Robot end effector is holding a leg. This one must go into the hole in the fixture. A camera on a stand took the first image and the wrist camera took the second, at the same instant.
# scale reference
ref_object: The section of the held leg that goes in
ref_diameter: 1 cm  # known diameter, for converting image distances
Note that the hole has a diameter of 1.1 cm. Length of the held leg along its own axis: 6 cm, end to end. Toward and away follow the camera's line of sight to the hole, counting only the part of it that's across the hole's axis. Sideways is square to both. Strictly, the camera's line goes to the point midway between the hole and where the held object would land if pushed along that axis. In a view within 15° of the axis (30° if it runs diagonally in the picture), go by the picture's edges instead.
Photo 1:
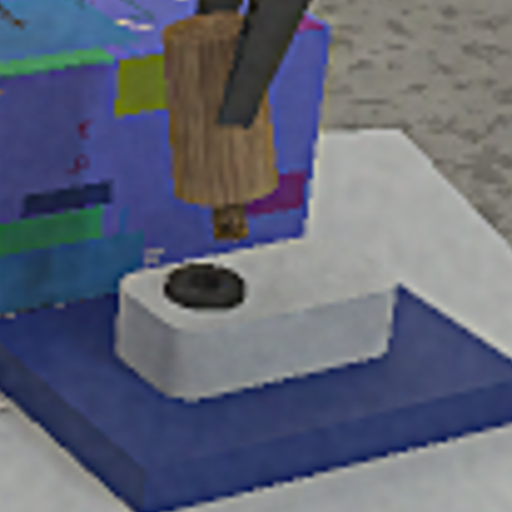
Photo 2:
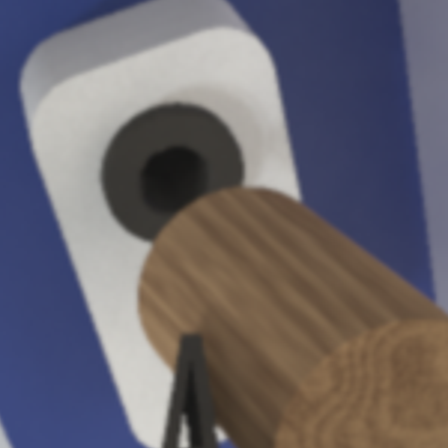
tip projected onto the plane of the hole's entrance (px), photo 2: (185, 218)

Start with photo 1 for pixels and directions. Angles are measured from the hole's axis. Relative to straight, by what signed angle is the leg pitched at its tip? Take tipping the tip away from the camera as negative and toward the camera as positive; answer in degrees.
+3°

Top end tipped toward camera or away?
away
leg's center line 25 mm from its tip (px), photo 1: (222, 150)
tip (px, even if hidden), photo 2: (201, 254)
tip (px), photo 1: (230, 235)

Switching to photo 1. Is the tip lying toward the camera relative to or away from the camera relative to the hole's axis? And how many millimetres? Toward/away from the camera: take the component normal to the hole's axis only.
4 mm away

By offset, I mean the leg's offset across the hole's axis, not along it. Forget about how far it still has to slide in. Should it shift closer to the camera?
Yes

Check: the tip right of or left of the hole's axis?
right
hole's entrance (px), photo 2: (175, 181)

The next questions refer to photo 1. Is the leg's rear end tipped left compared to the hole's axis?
yes

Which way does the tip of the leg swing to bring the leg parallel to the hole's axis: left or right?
left
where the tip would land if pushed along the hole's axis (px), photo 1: (226, 276)
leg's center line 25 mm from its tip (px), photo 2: (264, 314)
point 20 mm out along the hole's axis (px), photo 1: (213, 215)
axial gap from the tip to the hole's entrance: 12 mm
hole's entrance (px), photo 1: (206, 280)
